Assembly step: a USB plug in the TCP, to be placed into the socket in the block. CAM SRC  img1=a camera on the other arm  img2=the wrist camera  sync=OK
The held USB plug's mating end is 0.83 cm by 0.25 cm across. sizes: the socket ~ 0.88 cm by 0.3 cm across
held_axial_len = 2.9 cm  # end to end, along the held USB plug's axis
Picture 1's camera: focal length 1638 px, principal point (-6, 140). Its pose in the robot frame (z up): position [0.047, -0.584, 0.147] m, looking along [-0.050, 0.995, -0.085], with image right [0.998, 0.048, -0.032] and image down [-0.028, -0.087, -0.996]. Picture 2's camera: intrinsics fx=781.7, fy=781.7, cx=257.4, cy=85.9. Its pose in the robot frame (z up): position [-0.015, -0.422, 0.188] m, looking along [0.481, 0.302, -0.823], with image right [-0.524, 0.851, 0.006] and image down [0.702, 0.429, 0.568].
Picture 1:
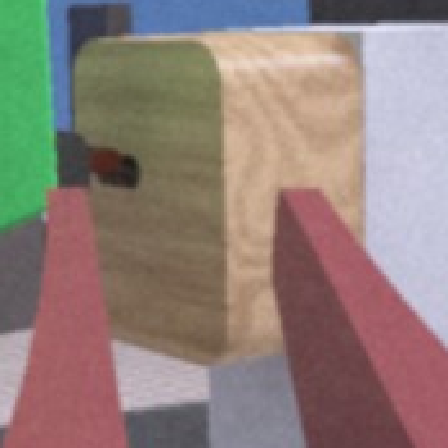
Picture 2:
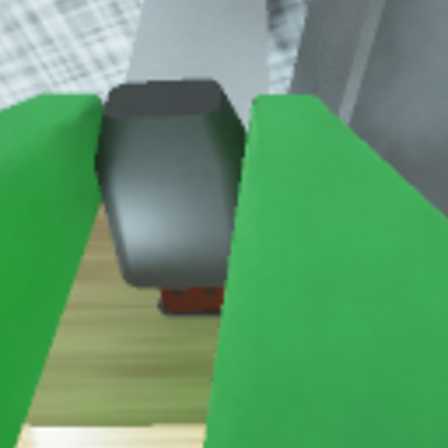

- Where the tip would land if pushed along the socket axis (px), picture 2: (199, 314)

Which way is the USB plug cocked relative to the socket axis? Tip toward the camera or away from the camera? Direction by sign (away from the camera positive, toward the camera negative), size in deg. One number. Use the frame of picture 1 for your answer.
4
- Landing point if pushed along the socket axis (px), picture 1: (116, 156)

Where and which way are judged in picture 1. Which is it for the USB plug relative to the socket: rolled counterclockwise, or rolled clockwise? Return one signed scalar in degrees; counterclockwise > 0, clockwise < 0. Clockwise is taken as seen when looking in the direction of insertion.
-2
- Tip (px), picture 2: (198, 303)
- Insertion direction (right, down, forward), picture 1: [0.87, -0.07, 0.48]
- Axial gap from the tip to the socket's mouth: 2.0 mm
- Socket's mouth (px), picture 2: (199, 303)
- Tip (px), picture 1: (102, 157)
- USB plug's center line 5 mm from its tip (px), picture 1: (68, 161)

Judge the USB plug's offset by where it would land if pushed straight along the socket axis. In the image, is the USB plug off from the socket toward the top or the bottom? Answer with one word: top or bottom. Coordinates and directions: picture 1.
top

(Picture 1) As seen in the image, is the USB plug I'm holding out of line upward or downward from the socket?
upward
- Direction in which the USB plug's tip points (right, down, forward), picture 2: [0.07, 0.83, 0.56]
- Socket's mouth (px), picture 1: (117, 170)
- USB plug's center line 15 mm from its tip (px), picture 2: (182, 207)
